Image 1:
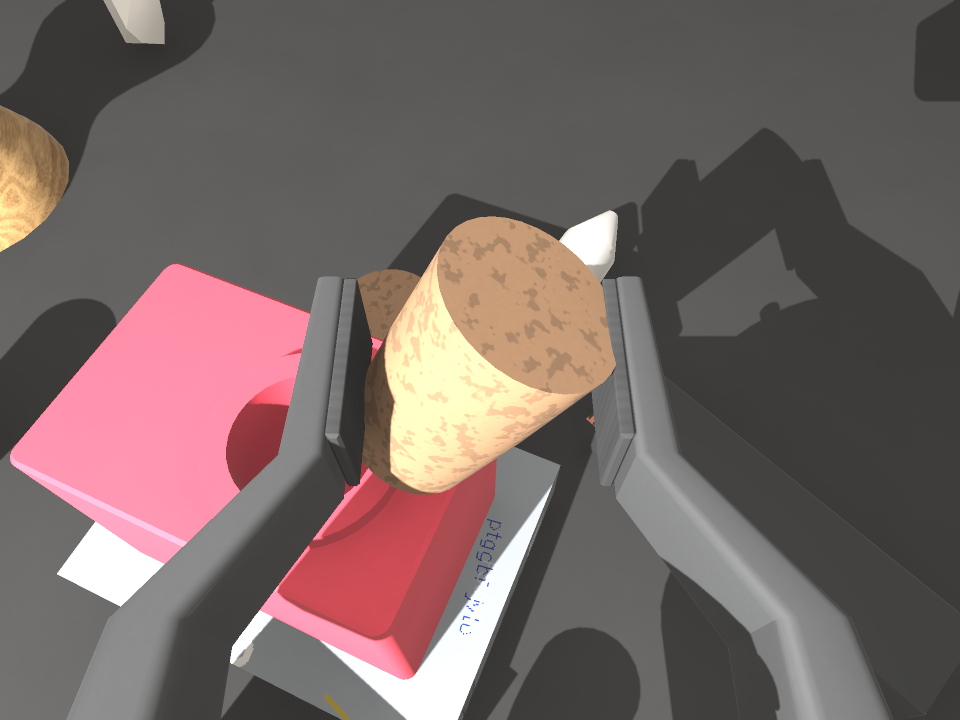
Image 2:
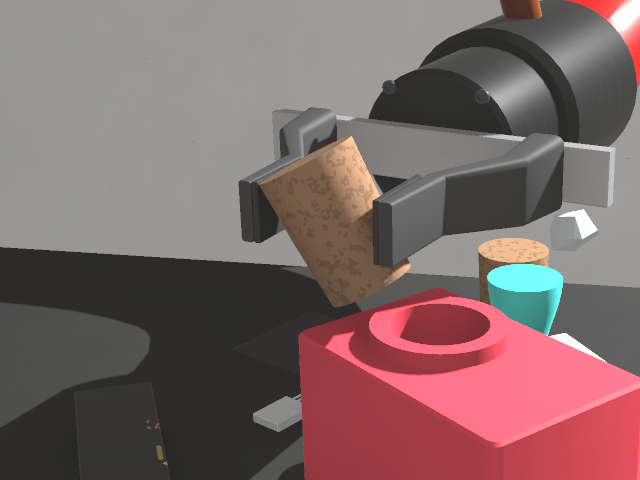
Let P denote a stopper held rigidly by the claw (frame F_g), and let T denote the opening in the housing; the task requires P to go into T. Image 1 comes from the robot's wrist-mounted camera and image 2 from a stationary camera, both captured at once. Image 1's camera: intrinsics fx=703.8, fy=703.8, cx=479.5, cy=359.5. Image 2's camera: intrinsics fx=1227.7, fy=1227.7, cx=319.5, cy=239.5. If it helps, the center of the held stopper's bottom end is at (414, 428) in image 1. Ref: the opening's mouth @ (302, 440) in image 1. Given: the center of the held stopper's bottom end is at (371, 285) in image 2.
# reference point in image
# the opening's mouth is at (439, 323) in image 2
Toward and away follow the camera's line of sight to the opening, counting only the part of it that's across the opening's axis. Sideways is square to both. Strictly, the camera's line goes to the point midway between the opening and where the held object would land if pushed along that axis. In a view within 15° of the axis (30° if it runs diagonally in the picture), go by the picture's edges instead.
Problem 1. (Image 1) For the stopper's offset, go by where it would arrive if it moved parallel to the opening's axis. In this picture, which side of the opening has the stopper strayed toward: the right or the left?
It has strayed toward the right.
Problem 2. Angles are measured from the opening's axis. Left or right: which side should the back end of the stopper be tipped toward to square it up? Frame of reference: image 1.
Left
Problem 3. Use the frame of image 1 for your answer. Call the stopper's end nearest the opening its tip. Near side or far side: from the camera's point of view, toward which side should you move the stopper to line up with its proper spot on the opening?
Far side
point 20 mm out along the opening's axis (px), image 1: (276, 391)
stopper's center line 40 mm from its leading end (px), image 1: (527, 307)
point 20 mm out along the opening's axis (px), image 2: (439, 258)
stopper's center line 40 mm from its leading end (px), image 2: (307, 165)
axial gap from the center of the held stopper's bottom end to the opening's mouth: 7.3 mm
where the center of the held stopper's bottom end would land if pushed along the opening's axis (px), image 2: (371, 308)
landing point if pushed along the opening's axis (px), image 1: (417, 444)
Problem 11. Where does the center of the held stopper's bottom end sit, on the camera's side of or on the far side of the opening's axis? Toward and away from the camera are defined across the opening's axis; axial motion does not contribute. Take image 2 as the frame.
far side
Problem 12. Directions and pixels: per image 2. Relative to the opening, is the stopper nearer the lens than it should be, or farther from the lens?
Farther
